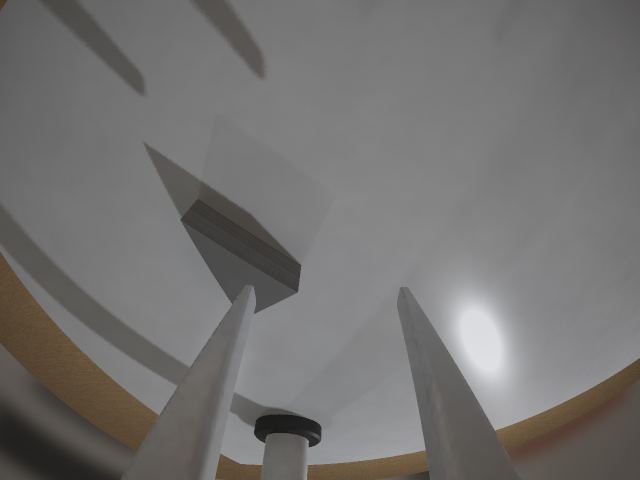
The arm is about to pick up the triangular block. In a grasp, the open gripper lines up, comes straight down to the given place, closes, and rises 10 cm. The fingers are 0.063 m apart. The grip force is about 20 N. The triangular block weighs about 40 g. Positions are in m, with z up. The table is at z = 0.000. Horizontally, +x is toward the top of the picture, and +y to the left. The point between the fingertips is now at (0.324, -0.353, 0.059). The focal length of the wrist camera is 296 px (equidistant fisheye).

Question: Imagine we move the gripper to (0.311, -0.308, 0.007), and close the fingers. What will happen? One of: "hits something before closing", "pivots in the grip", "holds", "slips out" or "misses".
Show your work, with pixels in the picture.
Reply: Open fingertips: (206, 248) and (305, 250)
Their height above the table: 0.007 m
Way in: clear.
The fingers overlap it by 0.019 m from their tips.
Width at the pads: 0.033 m
Once gripped, the pads press on it about 15° from head-on.
Weight: about 40 g
Center of mass: (245, 267), 0.009 m horizontally from the middle of where it's gripped
The pads can hold that.
Answer: holds

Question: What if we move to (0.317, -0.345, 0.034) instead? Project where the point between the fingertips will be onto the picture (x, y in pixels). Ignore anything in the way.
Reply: (312, 270)

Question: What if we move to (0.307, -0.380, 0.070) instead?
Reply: (386, 340)

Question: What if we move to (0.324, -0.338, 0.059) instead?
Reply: (292, 294)

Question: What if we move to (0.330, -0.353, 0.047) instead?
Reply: (327, 268)

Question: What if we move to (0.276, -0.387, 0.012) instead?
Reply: (378, 300)

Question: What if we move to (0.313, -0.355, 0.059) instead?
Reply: (330, 312)
